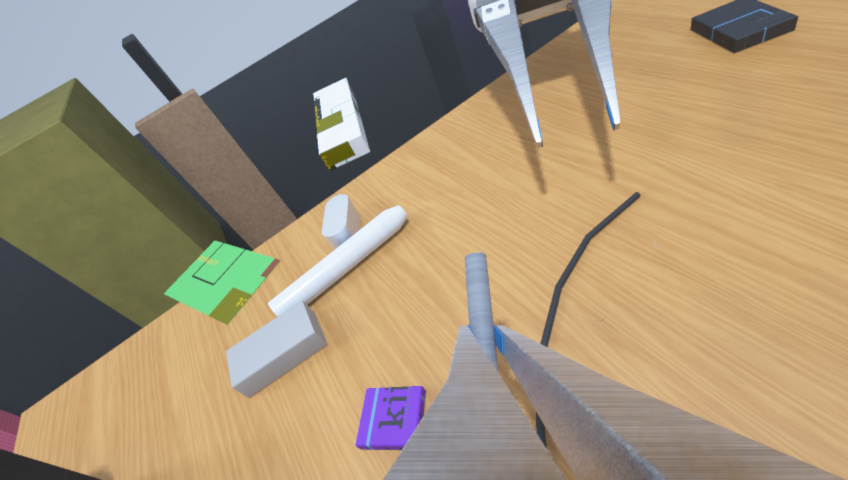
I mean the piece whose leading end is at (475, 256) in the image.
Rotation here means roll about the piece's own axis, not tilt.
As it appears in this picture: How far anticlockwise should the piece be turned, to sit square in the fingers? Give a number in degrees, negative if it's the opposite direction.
-17

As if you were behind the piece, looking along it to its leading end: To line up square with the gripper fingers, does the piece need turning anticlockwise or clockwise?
clockwise

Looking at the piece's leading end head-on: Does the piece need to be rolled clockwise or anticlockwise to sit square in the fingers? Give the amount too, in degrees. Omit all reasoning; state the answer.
anticlockwise, 17 degrees
